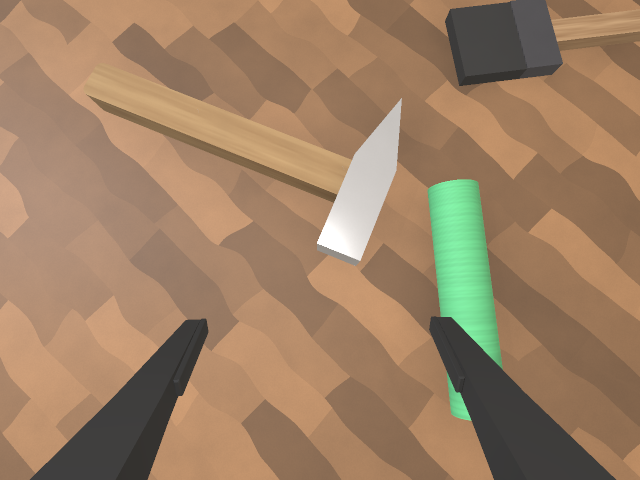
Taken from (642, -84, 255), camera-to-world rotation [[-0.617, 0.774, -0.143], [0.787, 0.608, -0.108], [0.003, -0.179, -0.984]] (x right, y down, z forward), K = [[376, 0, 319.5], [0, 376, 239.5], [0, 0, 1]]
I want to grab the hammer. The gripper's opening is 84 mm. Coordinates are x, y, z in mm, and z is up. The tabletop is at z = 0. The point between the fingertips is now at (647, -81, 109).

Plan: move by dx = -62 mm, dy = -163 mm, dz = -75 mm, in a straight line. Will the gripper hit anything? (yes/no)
no

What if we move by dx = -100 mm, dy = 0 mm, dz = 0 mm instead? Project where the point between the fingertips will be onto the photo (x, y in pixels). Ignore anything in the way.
(467, 130)

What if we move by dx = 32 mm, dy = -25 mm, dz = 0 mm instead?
(214, 350)

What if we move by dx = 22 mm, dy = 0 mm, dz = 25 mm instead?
(274, 385)

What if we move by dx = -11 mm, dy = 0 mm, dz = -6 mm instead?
(335, 301)
